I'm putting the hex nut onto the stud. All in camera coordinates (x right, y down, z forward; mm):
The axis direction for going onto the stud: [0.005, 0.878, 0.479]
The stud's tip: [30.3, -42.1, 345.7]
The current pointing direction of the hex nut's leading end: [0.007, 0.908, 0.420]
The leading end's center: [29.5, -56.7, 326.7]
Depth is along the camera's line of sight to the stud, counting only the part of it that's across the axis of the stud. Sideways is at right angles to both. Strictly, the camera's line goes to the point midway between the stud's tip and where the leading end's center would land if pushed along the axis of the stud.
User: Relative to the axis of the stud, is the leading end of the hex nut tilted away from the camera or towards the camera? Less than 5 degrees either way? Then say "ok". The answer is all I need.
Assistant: ok
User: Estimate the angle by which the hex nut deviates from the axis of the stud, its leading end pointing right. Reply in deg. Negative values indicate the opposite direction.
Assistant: 0
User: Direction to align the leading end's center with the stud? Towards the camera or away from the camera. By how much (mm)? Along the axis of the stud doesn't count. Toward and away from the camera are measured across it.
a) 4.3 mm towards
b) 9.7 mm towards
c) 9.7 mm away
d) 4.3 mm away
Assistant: c
